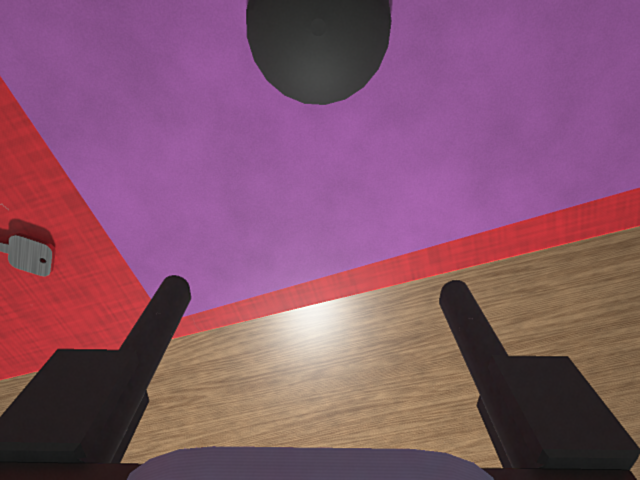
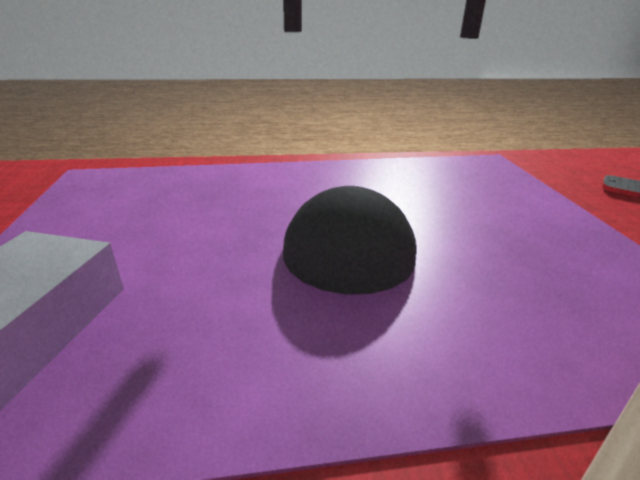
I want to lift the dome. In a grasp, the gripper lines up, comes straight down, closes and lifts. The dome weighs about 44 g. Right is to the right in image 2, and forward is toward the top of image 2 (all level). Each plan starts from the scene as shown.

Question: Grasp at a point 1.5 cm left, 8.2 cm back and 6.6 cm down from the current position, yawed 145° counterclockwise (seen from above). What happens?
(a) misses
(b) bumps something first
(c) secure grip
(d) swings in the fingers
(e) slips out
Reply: e

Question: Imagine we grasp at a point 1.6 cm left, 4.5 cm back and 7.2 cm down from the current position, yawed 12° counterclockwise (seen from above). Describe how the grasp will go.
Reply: The fingers miss it, and close on air.

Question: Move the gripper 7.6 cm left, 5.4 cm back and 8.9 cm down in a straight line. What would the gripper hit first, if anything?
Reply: The dome
